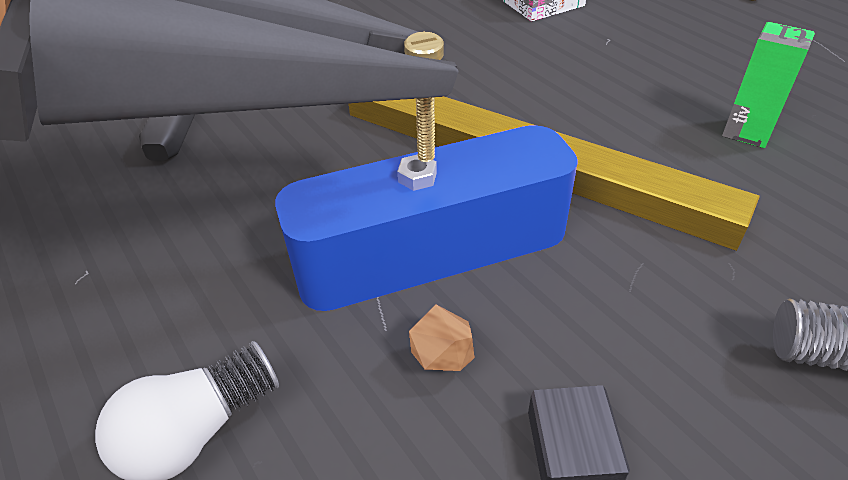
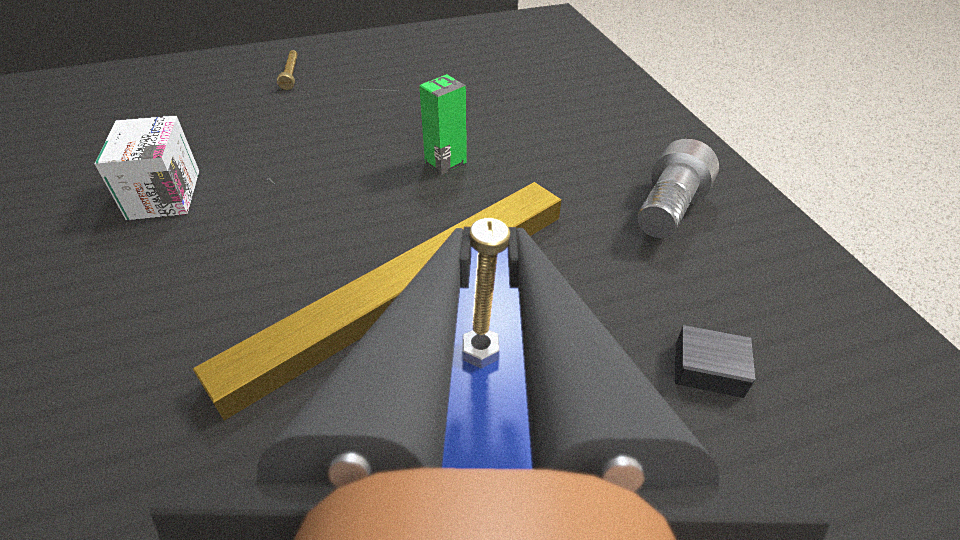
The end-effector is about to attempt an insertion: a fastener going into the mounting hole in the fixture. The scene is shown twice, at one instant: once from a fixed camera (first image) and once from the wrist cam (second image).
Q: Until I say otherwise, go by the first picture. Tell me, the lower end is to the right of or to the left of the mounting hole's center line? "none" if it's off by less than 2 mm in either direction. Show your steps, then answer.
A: Lower end at (426, 156), mounting hole at (416, 165)
Gap along the axis ≈ 2.8 mm
Pushed straight in, it lands at (426, 163)
Its miss has a component of 9.6 px to the right
Scale that way ≈ 2.9 px/mm
Offset = 9.6 / 2.9 = 3.3 mm
=> right
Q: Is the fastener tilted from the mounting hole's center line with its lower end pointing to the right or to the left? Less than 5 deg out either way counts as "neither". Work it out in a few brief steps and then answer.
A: Lower end at (426, 156)
30 mm back along its center line: (424, 82)
If it were straight, that would be at (423, 79)
The difference has a component of 1.3 px to the right
At about 3.26 px/mm, that's 1.3 / 3.26 = 0.4 mm
Its upper end leans asin(0.4 / 30) = 1° that way, so its lower end points to the left
=> neither
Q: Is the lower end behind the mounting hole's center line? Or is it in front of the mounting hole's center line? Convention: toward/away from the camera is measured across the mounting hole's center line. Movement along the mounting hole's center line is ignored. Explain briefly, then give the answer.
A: The first picture: lower end at (426, 156), mounting hole at (416, 165)
The second picture: lower end at (480, 328), mounting hole at (480, 341)
Let g be the gap along the axis, d the offset away from the first picture's camera, and s the offset to the right in the first picture
s ≈ 3.3 mm
In the first picture it looks 2.8 mm out along the axis: 0.78 g + 0.63 d - 0.01 s = 2.8
In the second picture it looks -0.1 mm across the axis (right is positive): -0.97 d + 0.26 s = -0.1
Solving: g = 2.8 mm, d = 1.0 mm
=> behind
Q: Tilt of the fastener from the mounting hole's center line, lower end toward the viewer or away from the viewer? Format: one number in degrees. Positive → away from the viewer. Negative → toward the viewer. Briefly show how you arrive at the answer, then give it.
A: Lower end at (426, 156)
30 mm back along its center line: (424, 82)
If it were straight, that would be at (423, 79)
The difference has a component of 2.7 px toward the viewer
At about 1.76 px/mm, that's 2.7 / 1.76 = 1.5 mm
Its upper end leans asin(1.5 / 30) = 3° that way, so its lower end points away from the viewer
=> +3
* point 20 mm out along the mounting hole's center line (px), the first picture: (414, 116)
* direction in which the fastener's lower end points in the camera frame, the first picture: [0.02, 0.66, 0.75]
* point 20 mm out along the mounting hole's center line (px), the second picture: (481, 302)
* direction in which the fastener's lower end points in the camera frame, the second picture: [-0.06, 0.70, 0.71]
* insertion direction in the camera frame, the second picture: [0.00, 0.70, 0.71]
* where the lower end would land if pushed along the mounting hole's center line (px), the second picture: (480, 333)
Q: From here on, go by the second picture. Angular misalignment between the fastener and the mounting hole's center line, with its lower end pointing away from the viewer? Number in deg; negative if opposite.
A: 0
